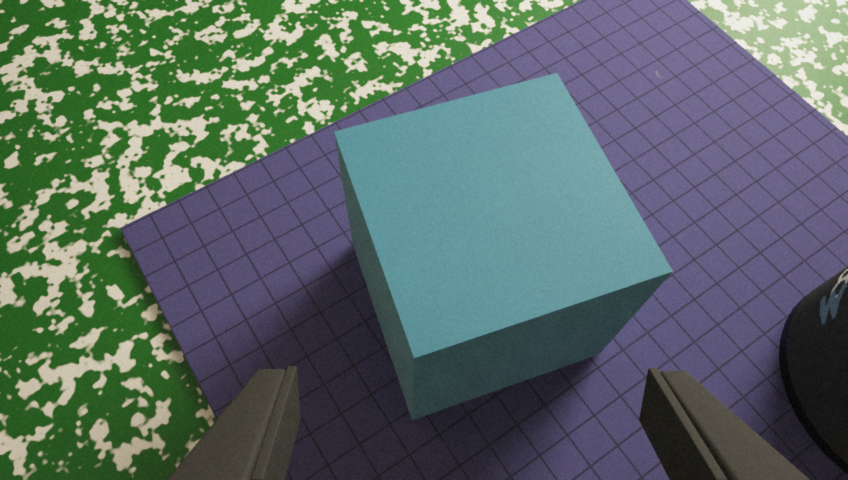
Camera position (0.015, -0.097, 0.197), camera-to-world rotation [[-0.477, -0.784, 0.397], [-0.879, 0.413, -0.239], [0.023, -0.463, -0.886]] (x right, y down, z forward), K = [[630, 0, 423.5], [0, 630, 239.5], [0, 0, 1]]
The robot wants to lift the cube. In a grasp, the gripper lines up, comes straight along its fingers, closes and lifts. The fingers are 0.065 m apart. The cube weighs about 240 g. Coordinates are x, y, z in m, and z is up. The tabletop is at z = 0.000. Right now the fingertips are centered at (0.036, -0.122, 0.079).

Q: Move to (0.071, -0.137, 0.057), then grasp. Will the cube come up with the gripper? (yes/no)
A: no
